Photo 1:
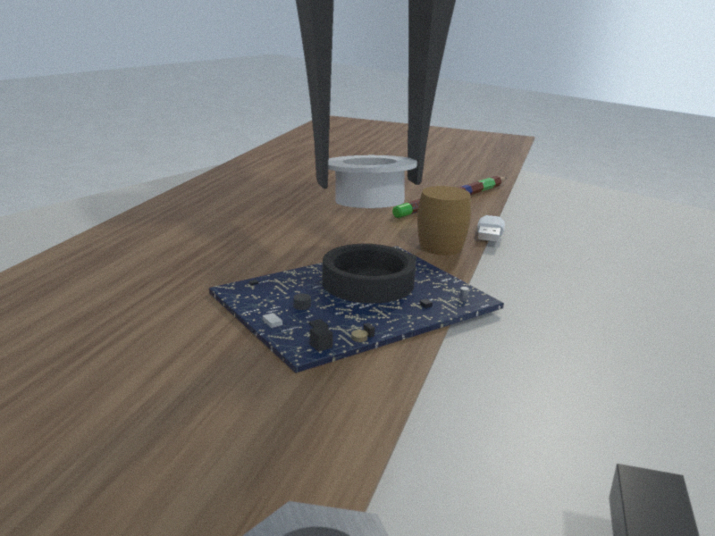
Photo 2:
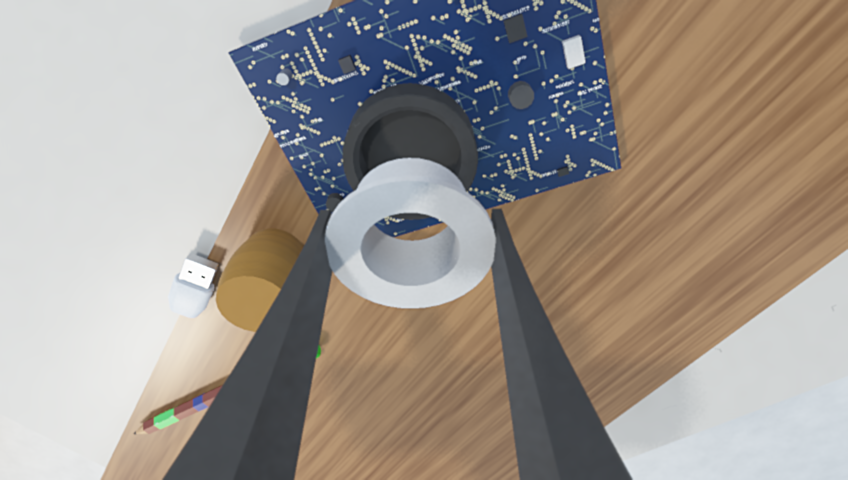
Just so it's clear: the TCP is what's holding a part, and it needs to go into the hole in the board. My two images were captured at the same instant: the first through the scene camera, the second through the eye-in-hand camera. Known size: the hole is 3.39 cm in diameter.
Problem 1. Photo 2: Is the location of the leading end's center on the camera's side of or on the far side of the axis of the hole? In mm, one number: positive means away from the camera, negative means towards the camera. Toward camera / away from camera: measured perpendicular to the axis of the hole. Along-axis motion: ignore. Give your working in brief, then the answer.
Photo 2: leading end at x=411, y=207, hole at x=410, y=162
Photo 1: leading end at x=369, y=201, hole at x=369, y=260
Let g be the gap along the axis, d the offset away from photo 2's camera, and s the offset to the right in photo 2
s ≈ 1.0 mm
In photo 2 it looks 12.2 mm out along the axis: 0.42 g + 0.91 d - 0.01 s = 12.2
In photo 1 it looks 27.1 mm out along the axis: 0.92 g + 0.37 d - 0.08 s = 27.1
Solving: g = 29.7 mm, d = -0.3 mm
Answer: -0.3
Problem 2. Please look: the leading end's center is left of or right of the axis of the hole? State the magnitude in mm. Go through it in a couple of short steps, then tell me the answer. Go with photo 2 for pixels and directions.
Leading end at x=411, y=207, hole at x=410, y=162
Gap along the axis ≈ 29.5 mm
Pushed straight in, it lands at x=413, y=161
Its miss has a component of 3.1 px right
Scale that way ≈ 3.07 px/mm
Offset = 3.1 / 3.07 = 1.0 mm
Answer: 1.0 mm right
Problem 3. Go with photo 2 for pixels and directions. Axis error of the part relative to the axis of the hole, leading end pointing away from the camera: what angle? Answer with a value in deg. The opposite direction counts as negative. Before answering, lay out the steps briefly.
If it were straight, the part would be seen about 30° from end-on
It's seen about 37° from end-on
Its back end leans 37 - 30 = 7° away from the camera, so its leading end points towards the camera
Answer: -7
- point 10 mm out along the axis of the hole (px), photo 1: x=370, y=240
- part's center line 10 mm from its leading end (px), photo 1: x=369, y=179
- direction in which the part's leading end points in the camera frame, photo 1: [0.01, 0.96, 0.28]
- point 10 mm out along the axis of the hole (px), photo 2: x=409, y=176
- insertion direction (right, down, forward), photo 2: [0.00, -0.56, 0.83]
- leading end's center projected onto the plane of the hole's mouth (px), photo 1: x=367, y=260
